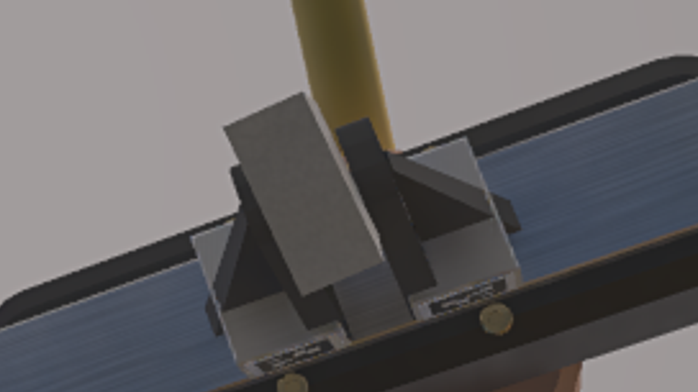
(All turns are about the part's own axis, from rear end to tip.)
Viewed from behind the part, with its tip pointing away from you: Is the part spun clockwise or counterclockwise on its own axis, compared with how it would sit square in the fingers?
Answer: clockwise

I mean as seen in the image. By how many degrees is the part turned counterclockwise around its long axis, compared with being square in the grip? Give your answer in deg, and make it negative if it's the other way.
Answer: 4

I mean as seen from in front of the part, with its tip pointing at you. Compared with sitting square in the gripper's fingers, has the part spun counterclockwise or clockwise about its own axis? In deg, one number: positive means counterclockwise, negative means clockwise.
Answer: 4

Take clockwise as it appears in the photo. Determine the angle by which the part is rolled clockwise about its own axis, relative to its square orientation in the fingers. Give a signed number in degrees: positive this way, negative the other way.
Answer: -4
